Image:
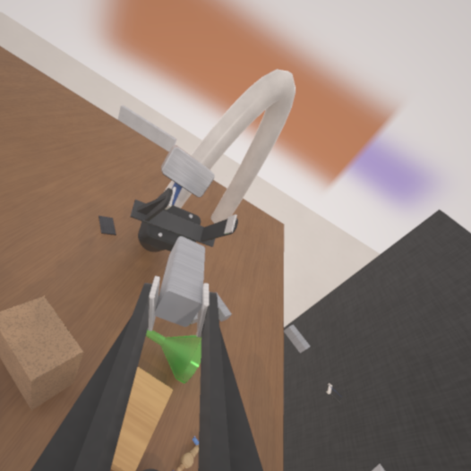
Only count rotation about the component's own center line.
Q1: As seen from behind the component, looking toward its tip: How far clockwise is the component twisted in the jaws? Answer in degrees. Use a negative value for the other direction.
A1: 18
